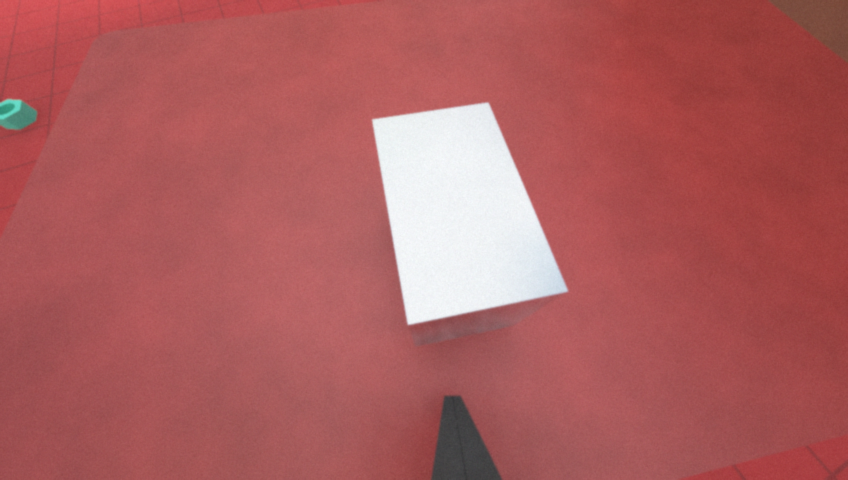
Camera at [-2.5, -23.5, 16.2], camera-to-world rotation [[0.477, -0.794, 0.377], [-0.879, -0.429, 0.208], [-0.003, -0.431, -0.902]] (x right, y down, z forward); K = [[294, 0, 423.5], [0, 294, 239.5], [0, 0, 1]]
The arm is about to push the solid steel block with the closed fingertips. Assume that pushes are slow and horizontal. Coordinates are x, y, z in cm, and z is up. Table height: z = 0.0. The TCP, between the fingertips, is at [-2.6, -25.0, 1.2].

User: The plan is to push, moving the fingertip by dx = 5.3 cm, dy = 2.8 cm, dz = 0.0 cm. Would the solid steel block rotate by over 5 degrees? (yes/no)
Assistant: no
